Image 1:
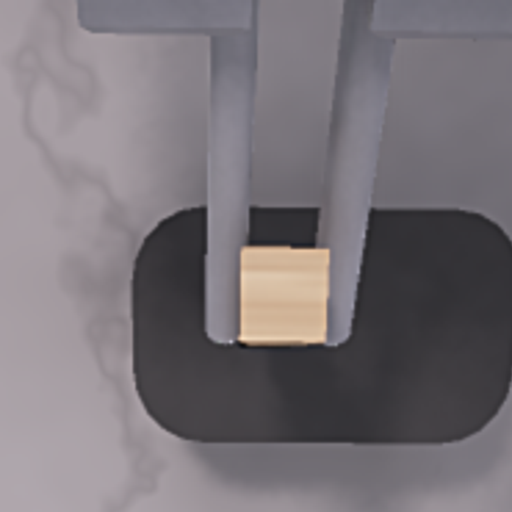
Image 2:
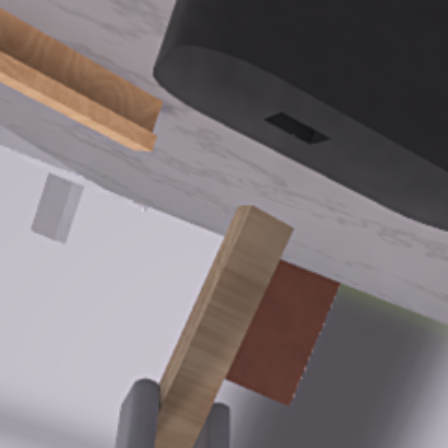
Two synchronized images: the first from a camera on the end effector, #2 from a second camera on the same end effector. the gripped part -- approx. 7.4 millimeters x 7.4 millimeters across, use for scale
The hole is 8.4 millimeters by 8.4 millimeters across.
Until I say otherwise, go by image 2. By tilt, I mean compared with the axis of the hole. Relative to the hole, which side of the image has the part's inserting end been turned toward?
Right
